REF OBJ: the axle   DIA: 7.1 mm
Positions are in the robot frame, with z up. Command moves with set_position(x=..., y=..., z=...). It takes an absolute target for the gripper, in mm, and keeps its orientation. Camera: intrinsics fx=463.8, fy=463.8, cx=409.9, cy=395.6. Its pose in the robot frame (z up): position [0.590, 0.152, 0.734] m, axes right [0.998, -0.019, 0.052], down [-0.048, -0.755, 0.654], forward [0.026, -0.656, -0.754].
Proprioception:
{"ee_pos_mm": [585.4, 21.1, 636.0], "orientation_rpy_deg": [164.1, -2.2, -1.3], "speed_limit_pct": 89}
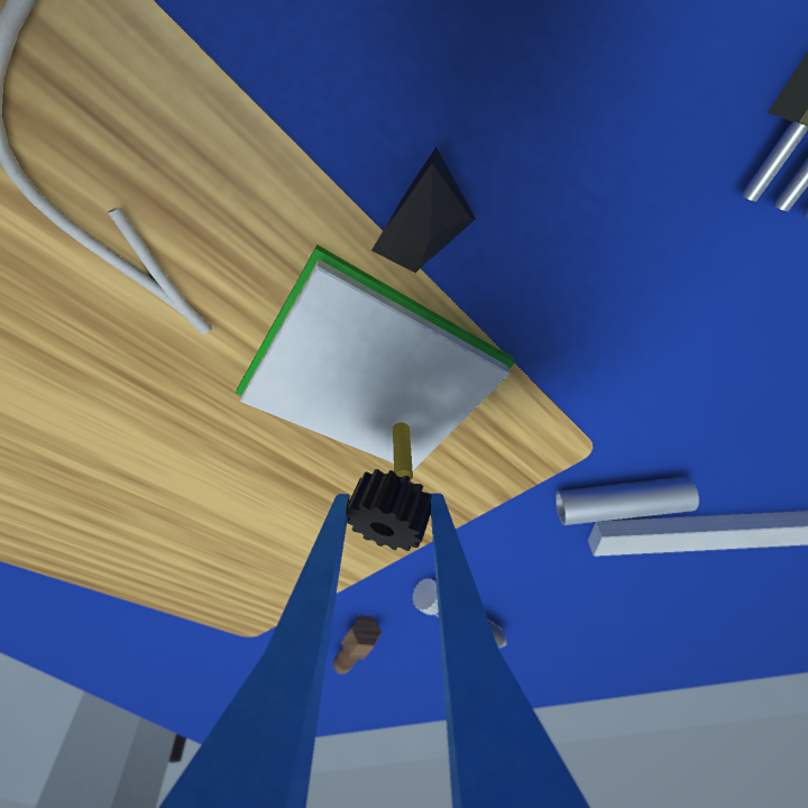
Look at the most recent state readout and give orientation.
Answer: [164.1, -2.2, -1.3]
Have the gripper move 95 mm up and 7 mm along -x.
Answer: set_position(x=578.4, y=21.1, z=731.0)
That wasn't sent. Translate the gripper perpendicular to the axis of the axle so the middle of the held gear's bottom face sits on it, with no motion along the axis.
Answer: set_position(x=588.3, y=14.9, z=636.0)
